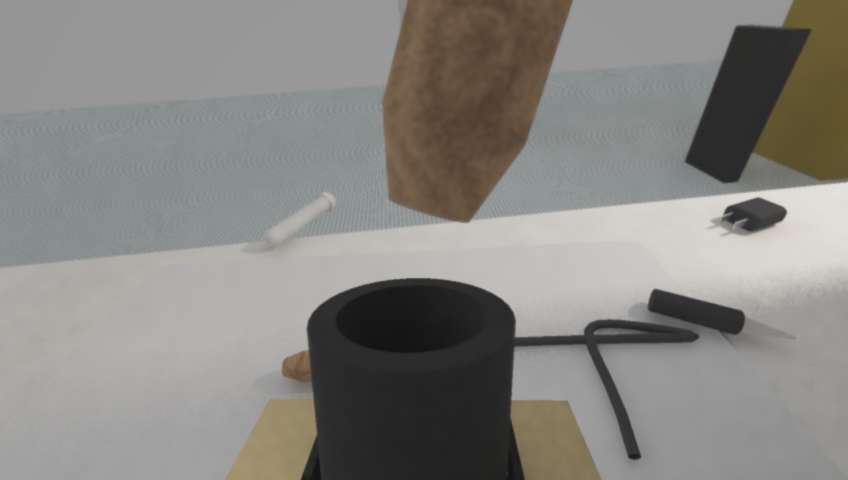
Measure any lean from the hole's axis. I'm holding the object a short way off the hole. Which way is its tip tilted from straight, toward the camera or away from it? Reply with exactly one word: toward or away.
toward

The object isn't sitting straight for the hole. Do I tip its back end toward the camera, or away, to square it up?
Toward

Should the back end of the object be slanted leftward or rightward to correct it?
It should be slanted leftward.

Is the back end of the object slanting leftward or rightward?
It slants rightward.

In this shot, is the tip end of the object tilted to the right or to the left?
It's tilted to the left.

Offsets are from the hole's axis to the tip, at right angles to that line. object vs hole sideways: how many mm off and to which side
2.4 mm, right

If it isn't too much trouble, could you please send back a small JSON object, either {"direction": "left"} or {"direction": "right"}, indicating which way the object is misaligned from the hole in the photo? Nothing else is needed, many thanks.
{"direction": "right"}

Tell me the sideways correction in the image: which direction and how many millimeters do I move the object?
Left, 2.4 mm
